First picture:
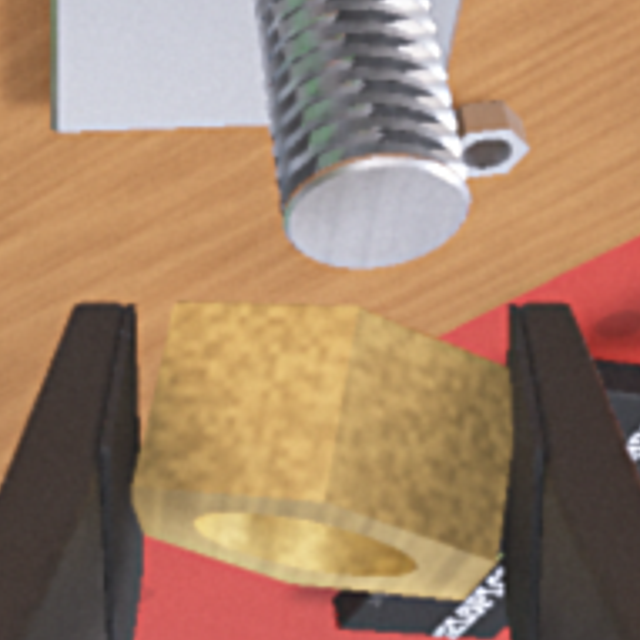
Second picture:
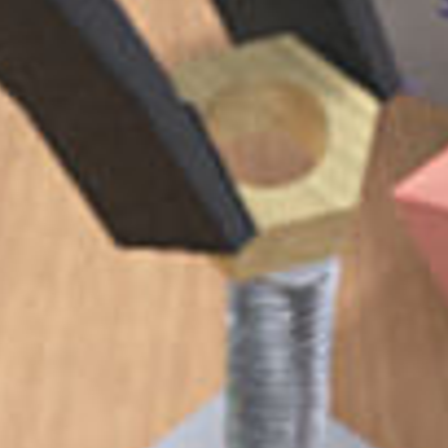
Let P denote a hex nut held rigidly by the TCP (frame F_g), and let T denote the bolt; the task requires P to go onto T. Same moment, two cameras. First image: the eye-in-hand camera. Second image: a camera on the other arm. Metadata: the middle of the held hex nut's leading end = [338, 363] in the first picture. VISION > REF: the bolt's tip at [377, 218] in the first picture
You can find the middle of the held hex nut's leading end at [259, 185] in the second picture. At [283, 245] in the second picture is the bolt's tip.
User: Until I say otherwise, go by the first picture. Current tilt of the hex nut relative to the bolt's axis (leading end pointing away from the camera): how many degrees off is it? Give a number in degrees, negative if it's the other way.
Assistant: -12
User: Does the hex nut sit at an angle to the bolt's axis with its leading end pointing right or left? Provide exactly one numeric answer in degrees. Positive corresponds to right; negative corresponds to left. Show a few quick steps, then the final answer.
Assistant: Leading end at [338, 363]
10 mm back along its center line: [314, 495]
If it were straight, that would be at [355, 485]
The difference has a component of 42.9 px left
At about 13.77 px/mm, that's 42.9 / 13.77 = 3.1 mm
Its tail end leans asin(3.1 / 10) = 18° that way, so its leading end points right
=> 18
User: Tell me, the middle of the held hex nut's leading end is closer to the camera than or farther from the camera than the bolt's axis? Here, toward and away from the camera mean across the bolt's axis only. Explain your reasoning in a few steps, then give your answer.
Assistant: The first picture: leading end at [338, 363], bolt at [377, 218]
The second picture: leading end at [259, 185], bolt at [283, 245]
Let g be the gap along the axis, d the offset away from the first picture's camera, and s the offset to the right in the first picture
s ≈ -4.7 mm
In the first picture it looks 10.2 mm out along the axis: 0.83 g + 0.55 d + 0.01 s = 10.2
In the second picture it looks -3.5 mm across the axis (right is positive): 0.88 d + 0.47 s = -3.5
Solving: g = 13.3 mm, d = -1.5 mm
=> closer
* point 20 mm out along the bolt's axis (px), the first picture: [414, 443]
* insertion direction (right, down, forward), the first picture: [-0.12, -0.70, 0.70]
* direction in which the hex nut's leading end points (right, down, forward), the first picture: [0.18, -0.84, 0.51]
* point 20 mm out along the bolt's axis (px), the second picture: [290, 129]
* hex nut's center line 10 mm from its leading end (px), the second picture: [262, 145]
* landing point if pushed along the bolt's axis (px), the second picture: [256, 261]
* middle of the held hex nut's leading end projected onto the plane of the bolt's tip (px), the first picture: [318, 217]
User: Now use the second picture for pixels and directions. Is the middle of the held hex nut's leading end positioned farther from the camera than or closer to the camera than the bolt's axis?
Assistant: closer
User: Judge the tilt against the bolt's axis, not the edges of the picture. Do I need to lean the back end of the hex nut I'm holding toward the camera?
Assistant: No.
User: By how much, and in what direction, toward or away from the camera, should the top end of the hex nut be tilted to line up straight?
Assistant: 22° away from the camera
